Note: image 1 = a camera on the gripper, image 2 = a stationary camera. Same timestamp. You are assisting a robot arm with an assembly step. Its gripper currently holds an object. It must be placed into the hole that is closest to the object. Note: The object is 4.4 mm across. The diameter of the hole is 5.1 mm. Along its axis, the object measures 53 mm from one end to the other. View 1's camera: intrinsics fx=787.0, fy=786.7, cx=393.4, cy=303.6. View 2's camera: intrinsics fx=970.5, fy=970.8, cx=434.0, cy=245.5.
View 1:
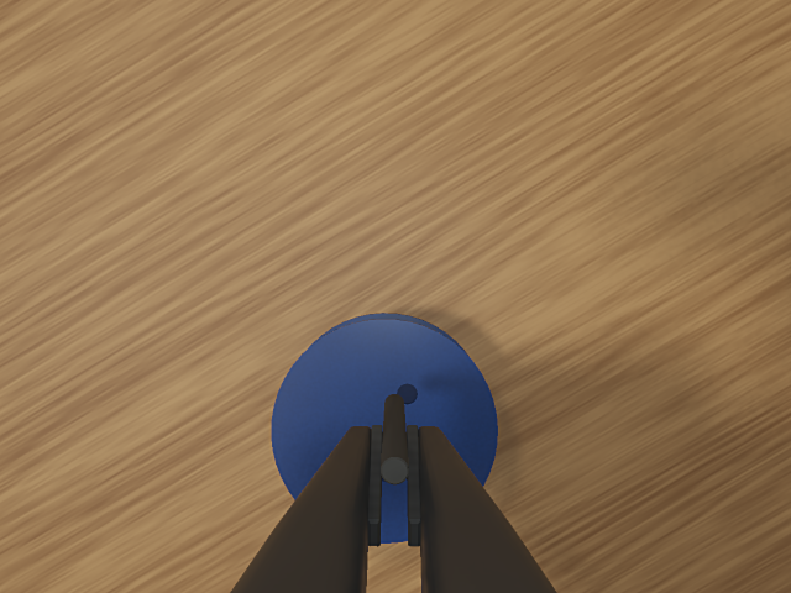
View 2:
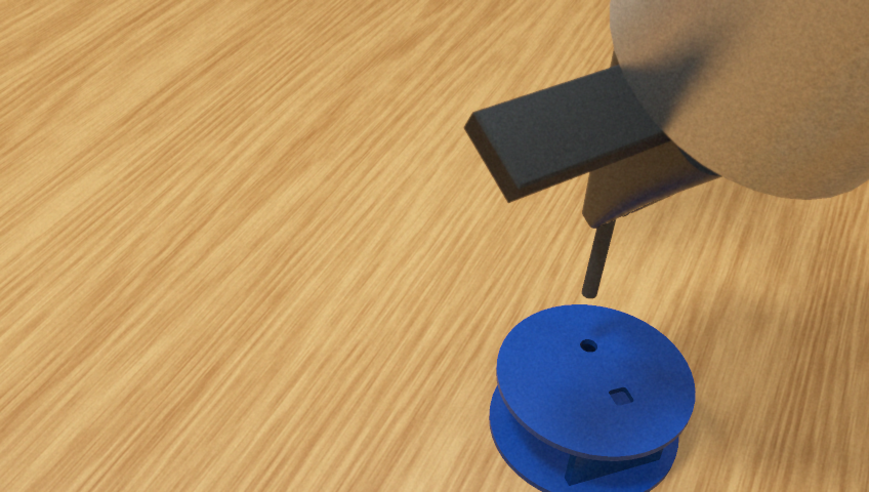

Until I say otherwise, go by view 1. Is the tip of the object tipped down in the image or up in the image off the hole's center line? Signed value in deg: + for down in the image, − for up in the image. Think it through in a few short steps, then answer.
Tip at (394,403)
50 mm back along its center line: (394,466)
If it were straight, that would be at (394,462)
The difference has a component of 3.8 px down in the image
At about 6.32 px/mm, that's 3.8 / 6.32 = 0.6 mm
Its back end leans asin(0.6 / 50) = 1° that way, so its tip points up in the image
Answer: -1

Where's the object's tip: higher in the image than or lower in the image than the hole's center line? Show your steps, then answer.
Tip at (394,403), hole at (407,394)
Gap along the axis ≈ 21.2 mm
Pushed straight in, it lands at (394,387)
Its miss has a component of 6.5 px up in the image
Scale that way ≈ 4.02 px/mm
Offset = 6.5 / 4.02 = 1.6 mm
Answer: Higher
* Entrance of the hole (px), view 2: (588,345)
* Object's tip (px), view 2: (589,294)
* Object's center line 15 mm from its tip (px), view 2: (598,254)
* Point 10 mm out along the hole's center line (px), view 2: (594,321)
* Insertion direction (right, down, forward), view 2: [-0.06, 0.75, 0.66]
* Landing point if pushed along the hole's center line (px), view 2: (577,346)

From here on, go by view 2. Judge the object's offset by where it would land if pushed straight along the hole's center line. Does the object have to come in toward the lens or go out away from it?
out

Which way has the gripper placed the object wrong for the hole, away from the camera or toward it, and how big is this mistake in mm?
Toward the camera, 1.4 mm.
